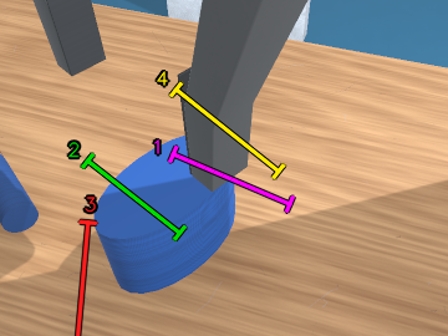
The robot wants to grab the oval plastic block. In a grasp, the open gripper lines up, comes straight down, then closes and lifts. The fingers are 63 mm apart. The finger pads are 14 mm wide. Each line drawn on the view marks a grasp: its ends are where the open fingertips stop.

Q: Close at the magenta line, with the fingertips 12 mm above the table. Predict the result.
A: It slips out as the fingers close.
